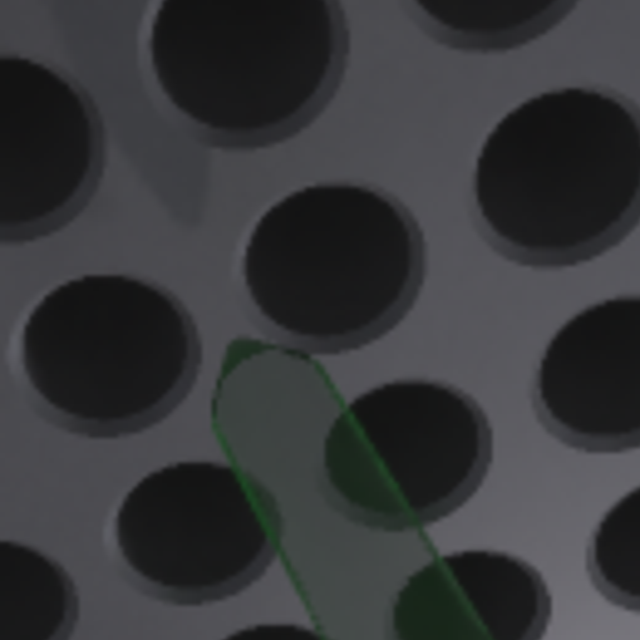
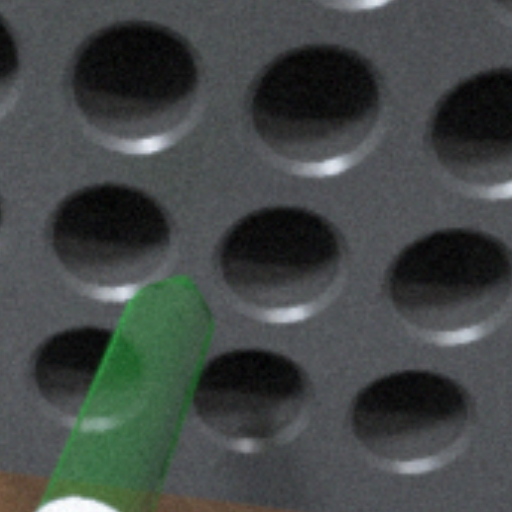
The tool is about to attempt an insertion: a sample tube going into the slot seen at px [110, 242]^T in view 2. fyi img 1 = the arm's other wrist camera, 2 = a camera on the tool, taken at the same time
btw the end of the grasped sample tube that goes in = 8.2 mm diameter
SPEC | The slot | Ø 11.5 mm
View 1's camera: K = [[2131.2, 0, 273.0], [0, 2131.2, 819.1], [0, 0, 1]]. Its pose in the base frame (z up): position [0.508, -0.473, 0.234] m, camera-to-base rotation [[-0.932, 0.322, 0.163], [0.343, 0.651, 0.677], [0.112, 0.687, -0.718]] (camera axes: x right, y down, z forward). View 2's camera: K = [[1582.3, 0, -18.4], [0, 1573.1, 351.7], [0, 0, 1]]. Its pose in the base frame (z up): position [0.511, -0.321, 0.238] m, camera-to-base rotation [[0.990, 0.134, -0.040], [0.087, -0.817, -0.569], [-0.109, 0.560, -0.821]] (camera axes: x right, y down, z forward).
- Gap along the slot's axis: 5.8 mm
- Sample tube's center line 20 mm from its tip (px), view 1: (332, 512)
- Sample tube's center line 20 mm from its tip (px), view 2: (141, 394)
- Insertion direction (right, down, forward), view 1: [-0.11, -0.69, 0.72]
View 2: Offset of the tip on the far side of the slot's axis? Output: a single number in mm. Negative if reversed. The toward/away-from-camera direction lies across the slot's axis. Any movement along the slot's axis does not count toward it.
0.9
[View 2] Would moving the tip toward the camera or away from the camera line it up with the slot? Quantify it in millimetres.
0.9 mm toward
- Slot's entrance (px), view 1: (329, 268)
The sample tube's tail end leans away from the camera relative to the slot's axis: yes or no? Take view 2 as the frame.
No
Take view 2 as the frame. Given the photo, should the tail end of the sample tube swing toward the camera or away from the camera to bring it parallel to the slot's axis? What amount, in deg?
3° away
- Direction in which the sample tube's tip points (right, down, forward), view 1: [-0.29, -0.64, 0.71]
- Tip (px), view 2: (183, 284)
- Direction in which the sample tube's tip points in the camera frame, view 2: [0.28, -0.50, 0.82]
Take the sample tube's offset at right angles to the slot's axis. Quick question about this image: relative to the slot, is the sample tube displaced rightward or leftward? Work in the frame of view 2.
It's displaced rightward.
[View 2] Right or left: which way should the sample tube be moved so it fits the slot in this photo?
left
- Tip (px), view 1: (240, 350)
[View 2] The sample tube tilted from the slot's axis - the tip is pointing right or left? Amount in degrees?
10° right
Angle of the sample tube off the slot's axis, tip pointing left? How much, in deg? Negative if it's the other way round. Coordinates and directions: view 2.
-10
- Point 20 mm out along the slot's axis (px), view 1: (372, 432)
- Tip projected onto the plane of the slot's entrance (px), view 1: (231, 305)
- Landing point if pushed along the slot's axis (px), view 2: (183, 253)
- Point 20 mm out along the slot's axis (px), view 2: (101, 358)
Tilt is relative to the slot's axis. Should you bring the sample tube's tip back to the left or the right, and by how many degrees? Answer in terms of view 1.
The right, 10°
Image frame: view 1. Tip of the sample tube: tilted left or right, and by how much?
Left by 10°
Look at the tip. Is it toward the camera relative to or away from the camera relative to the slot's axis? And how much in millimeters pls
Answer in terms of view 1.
1.0 mm away
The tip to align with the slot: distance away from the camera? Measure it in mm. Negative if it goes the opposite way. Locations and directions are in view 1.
-1.0
